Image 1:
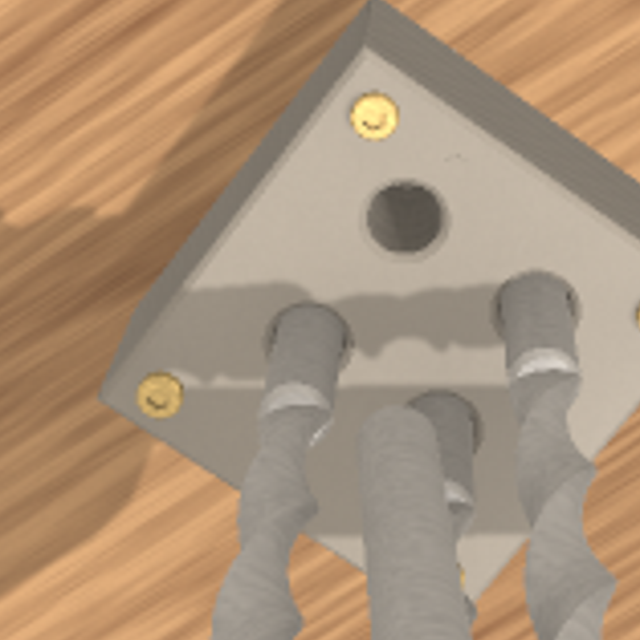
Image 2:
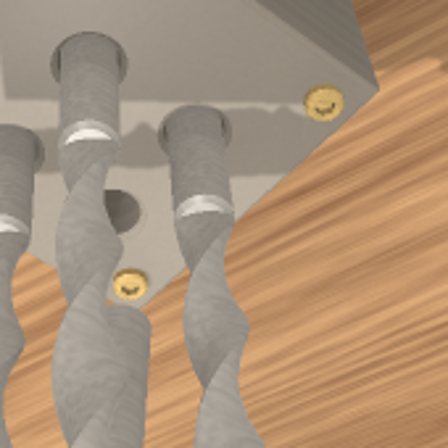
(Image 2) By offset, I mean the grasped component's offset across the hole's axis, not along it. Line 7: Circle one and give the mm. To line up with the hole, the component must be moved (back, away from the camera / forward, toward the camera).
Back, away from the camera, 10 mm

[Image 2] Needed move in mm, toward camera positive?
-10 mm

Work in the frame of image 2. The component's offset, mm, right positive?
1 mm

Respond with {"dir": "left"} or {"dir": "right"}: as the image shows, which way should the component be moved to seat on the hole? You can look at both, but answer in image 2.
{"dir": "left"}

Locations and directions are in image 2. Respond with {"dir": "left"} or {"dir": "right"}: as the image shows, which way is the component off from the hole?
{"dir": "right"}
